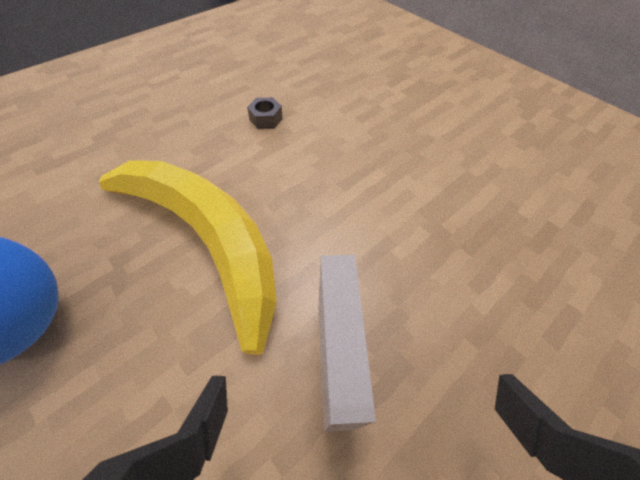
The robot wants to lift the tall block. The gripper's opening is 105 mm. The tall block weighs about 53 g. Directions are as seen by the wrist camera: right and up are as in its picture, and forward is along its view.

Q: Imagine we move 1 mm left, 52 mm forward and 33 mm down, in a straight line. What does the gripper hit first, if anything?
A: The table

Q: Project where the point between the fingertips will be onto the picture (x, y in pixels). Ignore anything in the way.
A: (347, 408)
